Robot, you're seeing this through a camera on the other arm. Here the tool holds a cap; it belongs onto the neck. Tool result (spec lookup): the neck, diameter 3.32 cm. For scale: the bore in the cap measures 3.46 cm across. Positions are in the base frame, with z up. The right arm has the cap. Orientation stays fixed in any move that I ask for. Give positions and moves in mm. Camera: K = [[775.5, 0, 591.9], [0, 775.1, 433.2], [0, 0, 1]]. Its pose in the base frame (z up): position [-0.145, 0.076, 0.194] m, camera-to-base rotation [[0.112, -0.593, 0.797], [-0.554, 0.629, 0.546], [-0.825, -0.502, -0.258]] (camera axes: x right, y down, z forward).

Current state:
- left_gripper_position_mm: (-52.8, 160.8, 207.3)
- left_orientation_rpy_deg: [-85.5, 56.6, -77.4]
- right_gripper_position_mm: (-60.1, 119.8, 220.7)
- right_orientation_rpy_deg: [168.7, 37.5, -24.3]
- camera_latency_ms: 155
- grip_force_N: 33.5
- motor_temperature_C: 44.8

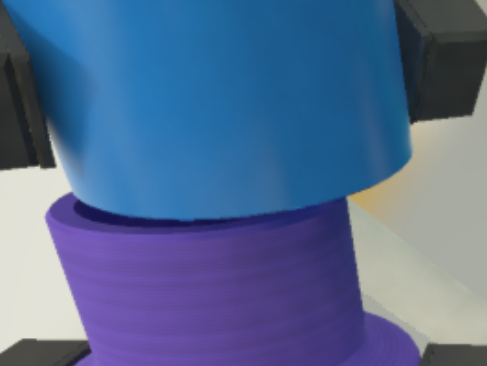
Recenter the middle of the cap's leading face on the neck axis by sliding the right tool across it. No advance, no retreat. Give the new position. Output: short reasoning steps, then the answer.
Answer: Now at (-60.1, 119.8, 220.7)
Move by (-2.6, 2.9, 4.8)
x: -60.1 - 2.6 = -62.7
y: 119.8 + 2.9 = 122.7
z: 220.7 + 4.8 = 225.5
=> (-62.7, 122.7, 225.5)
